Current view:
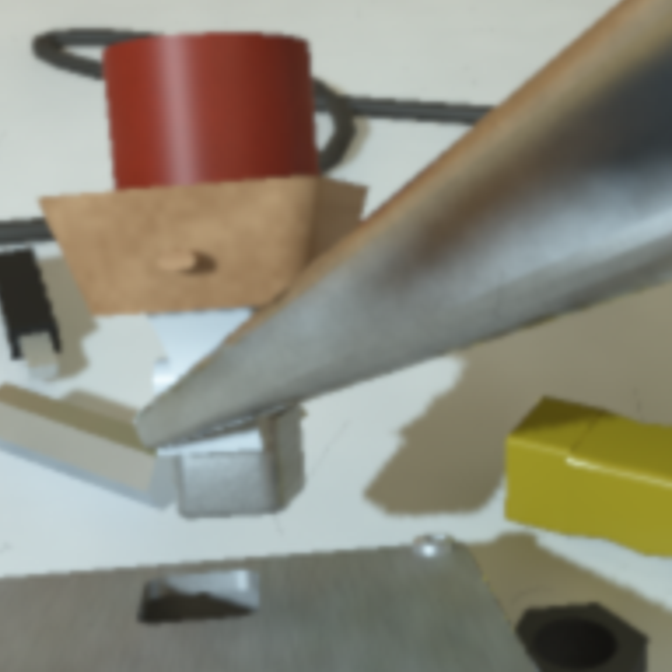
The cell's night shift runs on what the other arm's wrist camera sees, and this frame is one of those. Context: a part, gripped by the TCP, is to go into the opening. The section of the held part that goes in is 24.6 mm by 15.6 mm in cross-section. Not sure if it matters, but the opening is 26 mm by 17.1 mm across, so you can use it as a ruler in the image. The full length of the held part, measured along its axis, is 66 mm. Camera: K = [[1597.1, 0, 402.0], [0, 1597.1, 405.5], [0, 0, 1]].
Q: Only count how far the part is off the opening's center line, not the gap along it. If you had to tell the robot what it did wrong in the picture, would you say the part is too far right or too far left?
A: I'd say it's too far right.

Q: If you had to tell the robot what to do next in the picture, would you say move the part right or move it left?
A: I'd say move it left.

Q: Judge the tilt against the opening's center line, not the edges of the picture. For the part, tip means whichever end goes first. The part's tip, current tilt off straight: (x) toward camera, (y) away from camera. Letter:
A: x

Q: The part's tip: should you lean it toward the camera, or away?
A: away

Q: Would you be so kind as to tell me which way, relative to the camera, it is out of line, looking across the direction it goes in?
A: Away from the camera

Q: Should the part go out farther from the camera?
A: No
